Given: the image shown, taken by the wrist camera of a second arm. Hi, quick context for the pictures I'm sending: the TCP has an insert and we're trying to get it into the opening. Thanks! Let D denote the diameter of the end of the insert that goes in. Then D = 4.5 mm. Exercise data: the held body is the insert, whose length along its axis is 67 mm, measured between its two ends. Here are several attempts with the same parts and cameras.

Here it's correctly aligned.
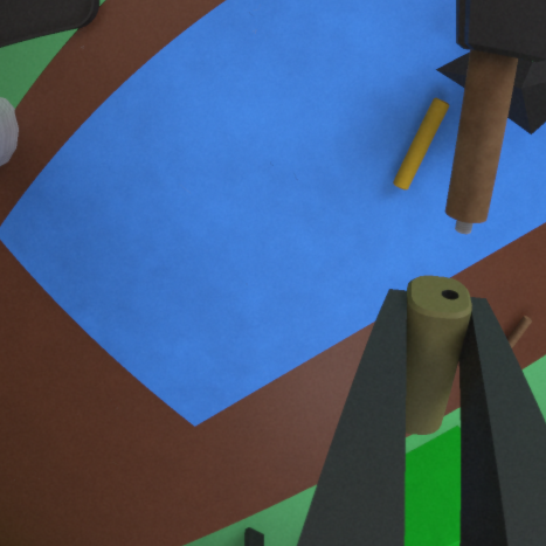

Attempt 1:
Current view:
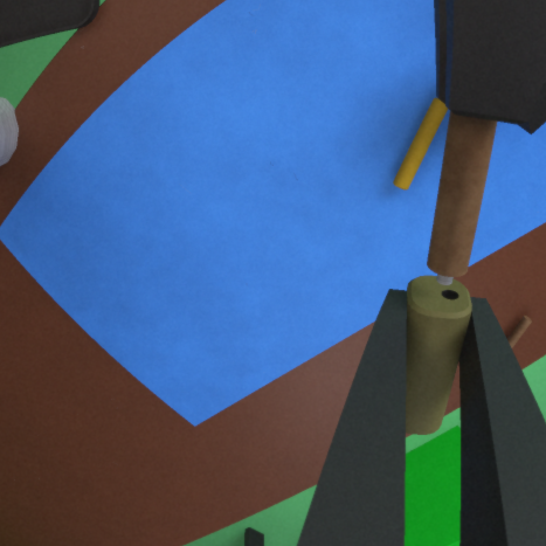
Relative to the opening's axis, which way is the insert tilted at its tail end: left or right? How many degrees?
0°
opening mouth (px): (450, 294)
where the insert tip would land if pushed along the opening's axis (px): (440, 299)

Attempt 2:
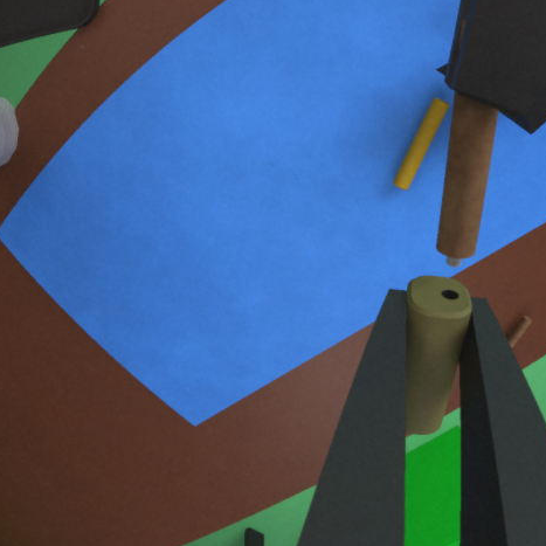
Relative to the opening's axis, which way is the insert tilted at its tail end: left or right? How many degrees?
2° left
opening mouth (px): (450, 294)
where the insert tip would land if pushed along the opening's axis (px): (448, 287)

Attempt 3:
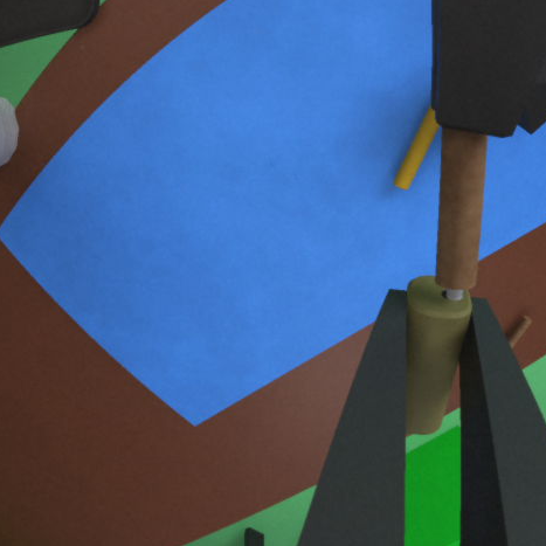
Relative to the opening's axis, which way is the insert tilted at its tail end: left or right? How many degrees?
7° left
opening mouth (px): (450, 294)
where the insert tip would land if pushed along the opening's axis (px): (452, 304)

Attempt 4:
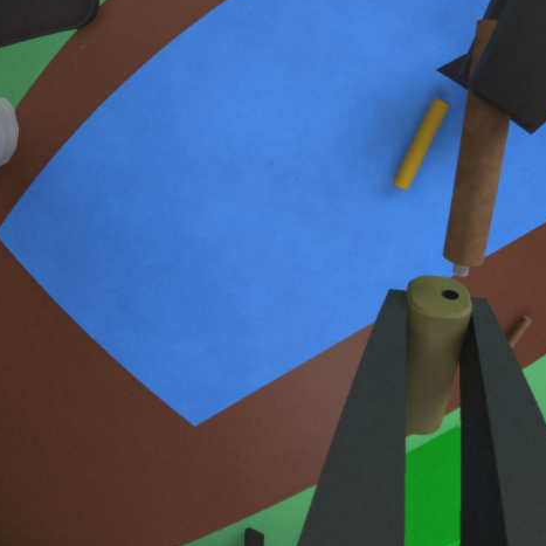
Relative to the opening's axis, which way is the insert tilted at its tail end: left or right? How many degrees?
1° left
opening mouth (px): (450, 294)
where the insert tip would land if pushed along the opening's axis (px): (454, 299)

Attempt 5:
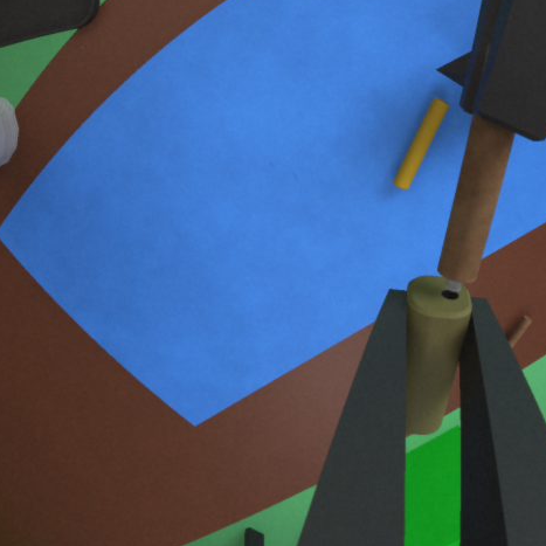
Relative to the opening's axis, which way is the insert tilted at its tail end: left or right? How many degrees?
3° right
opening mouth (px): (450, 294)
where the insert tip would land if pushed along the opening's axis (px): (450, 297)

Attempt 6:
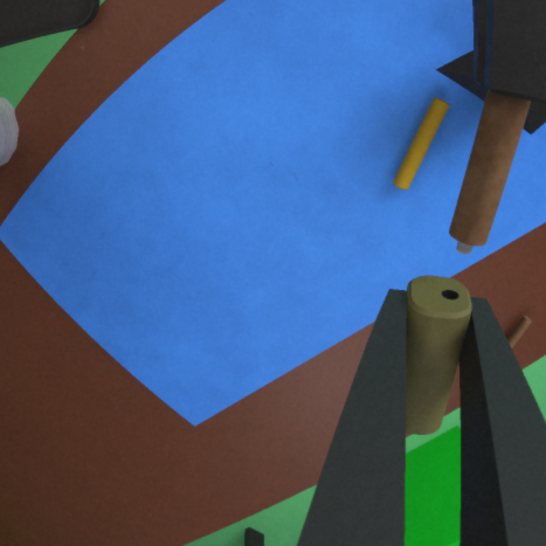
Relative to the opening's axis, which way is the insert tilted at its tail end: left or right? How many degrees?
5° right
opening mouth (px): (450, 294)
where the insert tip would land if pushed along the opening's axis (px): (456, 283)

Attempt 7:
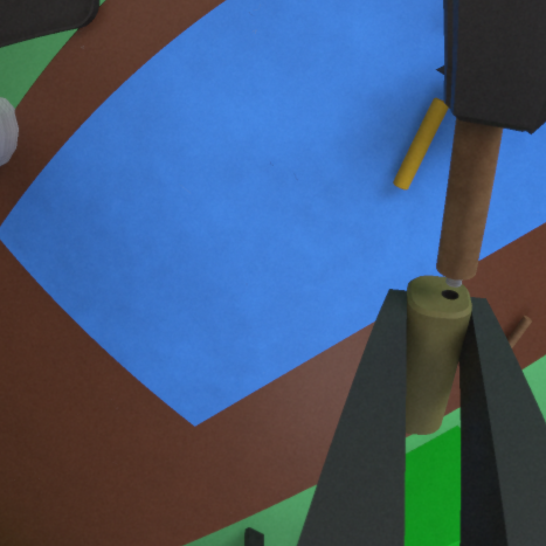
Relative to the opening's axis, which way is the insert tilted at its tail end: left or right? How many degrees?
1° left
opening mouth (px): (450, 294)
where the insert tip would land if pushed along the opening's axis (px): (450, 297)
